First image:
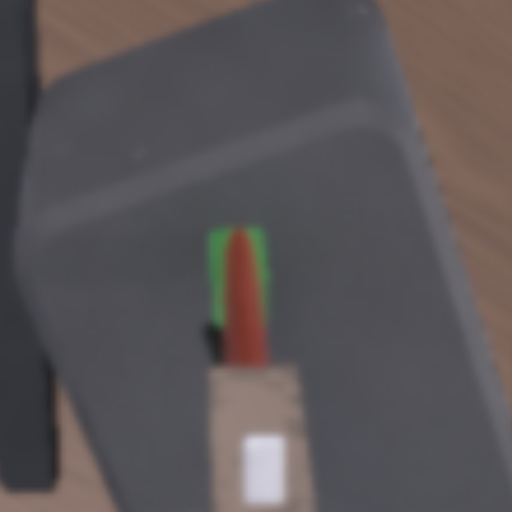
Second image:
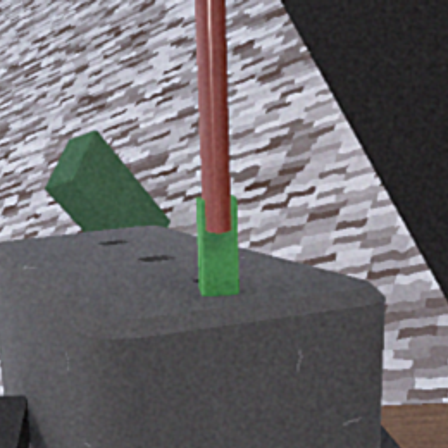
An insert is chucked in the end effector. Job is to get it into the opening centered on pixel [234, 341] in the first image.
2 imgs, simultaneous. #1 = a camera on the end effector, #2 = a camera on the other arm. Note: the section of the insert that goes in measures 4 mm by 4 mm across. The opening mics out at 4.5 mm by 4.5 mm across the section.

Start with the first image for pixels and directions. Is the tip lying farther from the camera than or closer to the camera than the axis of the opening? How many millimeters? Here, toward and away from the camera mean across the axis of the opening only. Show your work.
The first image: tip at (237, 251), opening at (234, 341)
The second image: tip at (219, 292), opening at (216, 280)
Let g be the gap along the axis, d the offset away from the first image's camera, and s the offset to the right in the first image
s ≈ 0.8 mm
In the first image it looks -6.9 mm out along the axis: 0.41 g + 0.91 d = -6.9
In the second image it looks -1.2 mm out along the axis: 0.98 g + 0.18 d - 0.02 s = -1.2
Solving: g = 0.2 mm, d = -7.7 mm
Final answer: 7.7 mm closer
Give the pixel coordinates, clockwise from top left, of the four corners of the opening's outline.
(198, 326), (252, 308), (270, 357), (217, 375)
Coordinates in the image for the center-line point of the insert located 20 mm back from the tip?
(246, 360)
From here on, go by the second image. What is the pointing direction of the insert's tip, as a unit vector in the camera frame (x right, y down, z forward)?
[0.07, 0.94, 0.33]
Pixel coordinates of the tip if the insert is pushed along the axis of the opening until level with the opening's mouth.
(219, 293)
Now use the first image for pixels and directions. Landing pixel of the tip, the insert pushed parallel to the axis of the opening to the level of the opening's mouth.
(237, 251)
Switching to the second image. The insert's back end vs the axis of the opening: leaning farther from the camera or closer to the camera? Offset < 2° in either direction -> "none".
none
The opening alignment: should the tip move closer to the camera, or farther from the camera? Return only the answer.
Farther
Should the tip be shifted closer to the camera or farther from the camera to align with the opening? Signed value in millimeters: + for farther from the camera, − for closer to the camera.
7.7
